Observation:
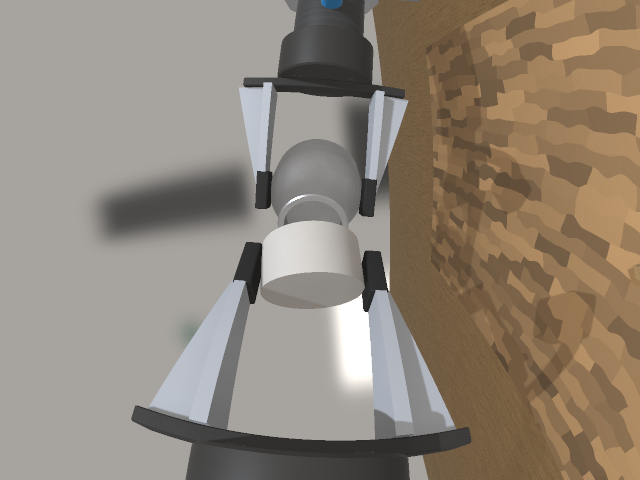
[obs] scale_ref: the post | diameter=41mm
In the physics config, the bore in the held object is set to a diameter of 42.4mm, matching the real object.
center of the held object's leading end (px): (310, 248)
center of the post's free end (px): (312, 226)
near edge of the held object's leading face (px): (315, 220)
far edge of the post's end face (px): (310, 253)
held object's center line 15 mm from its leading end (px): (311, 276)
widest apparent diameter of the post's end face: 68 px
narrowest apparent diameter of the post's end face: 57 px
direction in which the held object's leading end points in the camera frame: [-0.06, -0.85, 0.52]
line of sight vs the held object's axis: 60°
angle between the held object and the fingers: 19°
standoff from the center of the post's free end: 24 mm
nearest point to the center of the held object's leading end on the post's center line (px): (310, 253)
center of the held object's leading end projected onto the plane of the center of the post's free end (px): (312, 221)
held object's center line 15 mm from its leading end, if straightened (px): (308, 268)
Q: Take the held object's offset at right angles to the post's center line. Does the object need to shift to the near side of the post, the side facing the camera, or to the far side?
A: far
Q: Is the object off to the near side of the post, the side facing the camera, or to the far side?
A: near
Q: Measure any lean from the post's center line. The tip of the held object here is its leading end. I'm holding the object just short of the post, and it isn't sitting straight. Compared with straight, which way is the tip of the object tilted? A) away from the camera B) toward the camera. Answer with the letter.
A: B
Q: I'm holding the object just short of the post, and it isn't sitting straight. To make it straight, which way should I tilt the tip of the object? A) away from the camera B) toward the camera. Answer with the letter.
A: A
